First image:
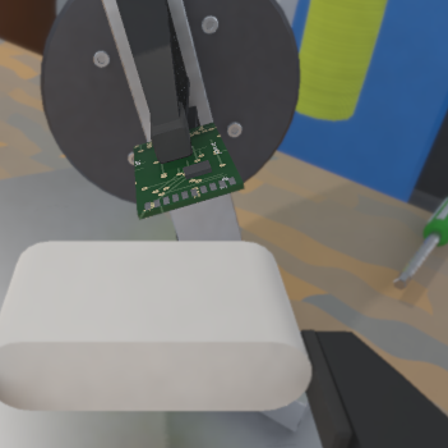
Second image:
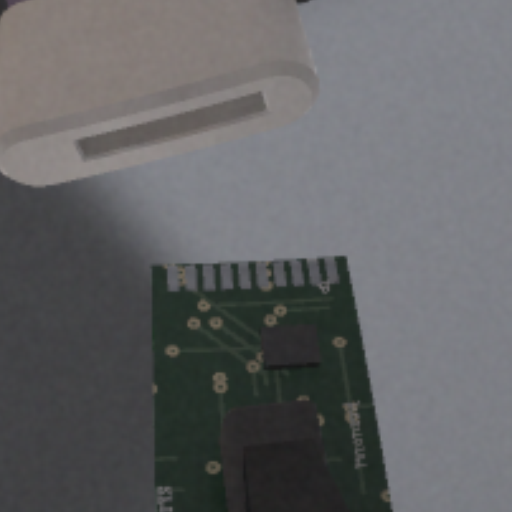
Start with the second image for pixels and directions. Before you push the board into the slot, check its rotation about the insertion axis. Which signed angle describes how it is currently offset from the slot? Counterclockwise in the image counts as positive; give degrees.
-17.0°
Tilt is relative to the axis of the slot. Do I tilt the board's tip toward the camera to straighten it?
Yes.
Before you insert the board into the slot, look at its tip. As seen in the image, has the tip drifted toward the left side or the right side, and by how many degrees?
The right side, 2.8 degrees
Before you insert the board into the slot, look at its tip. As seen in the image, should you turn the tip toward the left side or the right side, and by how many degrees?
The left side, 2.8 degrees
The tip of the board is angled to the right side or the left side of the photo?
It is angled to the right side.
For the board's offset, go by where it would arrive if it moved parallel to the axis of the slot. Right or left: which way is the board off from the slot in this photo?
It's off to the right.
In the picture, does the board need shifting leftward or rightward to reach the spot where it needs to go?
It needs shifting leftward.
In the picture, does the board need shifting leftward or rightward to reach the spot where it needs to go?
It needs shifting leftward.
